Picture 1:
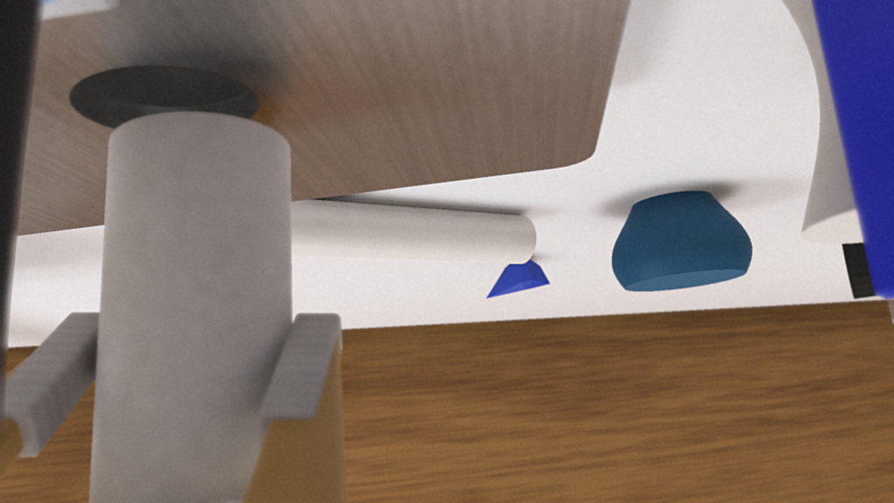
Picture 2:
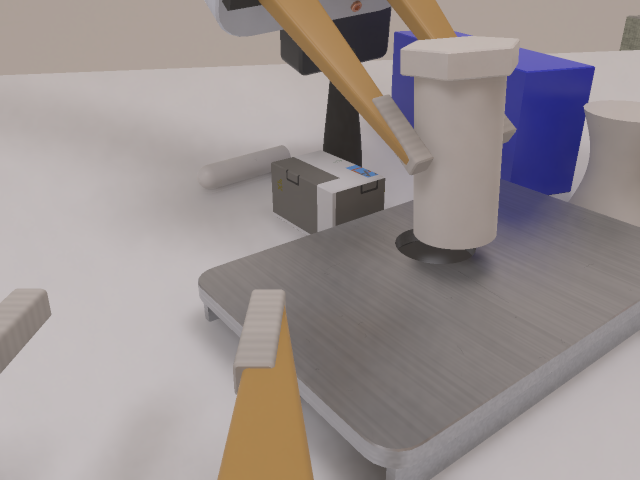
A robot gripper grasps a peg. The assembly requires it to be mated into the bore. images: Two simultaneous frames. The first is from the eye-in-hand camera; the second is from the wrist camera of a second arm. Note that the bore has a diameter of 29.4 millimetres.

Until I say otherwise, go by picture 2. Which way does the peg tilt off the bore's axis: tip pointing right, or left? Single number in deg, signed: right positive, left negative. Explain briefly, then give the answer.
Tip at [454, 231]
50 mm back along its center line: [459, 91]
If it were straight, that would be at [469, 92]
The difference has a component of 10.1 px left
At about 3.17 px/mm, that's 10.1 / 3.17 = 3.2 mm
Its tail end leans asin(3.2 / 50) = 4° that way, so its tip points right
Answer: 4
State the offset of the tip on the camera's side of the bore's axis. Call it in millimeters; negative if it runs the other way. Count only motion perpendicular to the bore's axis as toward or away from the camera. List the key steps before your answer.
Picture 2: tip at [454, 231], bore at [435, 244]
Picture 1: tip at [202, 149], bore at [167, 104]
Let g be the gap along the axis, d the offset away from picture 2's camera, and s the offset to the right in picture 2
s ≈ 6.4 mm
In picture 2 it looks 5.2 mm out along the axis: 0.89 g + 0.46 d - 0.01 s = 5.2
In picture 1 it looks 7.3 mm out along the axis: 0.92 g - 0.35 d + 0.16 s = 7.3
Solving: g = 6.4 mm, d = -1.0 mm
Answer: 1.0
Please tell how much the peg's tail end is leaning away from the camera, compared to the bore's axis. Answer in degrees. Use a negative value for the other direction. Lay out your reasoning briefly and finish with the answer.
Tip at [454, 231]
50 mm back along its center line: [459, 91]
If it were straight, that would be at [469, 92]
The difference has a component of 0.8 px farther from the camera
At about 0.69 px/mm, that's 0.8 / 0.69 = 1.2 mm
Its tail end leans asin(1.2 / 50) = 1° that way, so its tip points closer to the camera
Answer: 1
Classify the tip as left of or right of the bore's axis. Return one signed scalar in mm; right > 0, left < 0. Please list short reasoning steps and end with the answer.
Tip at [454, 231], bore at [435, 244]
Gap along the axis ≈ 6.4 mm
Pushed straight in, it lands at [452, 247]
Its miss has a component of 17.9 px right
Scale that way ≈ 2.78 px/mm
Offset = 17.9 / 2.78 = 6.4 mm
Answer: 6.4
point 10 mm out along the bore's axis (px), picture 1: [168, 162]
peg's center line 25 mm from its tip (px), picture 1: [199, 293]
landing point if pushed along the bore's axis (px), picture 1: [201, 113]
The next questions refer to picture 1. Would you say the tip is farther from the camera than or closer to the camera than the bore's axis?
farther
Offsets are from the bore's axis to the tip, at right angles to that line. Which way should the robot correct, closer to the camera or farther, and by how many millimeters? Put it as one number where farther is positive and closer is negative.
-3.7 mm
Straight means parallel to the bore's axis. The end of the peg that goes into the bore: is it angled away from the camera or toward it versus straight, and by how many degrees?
Away from the camera, 3°
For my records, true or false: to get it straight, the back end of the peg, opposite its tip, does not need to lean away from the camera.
False
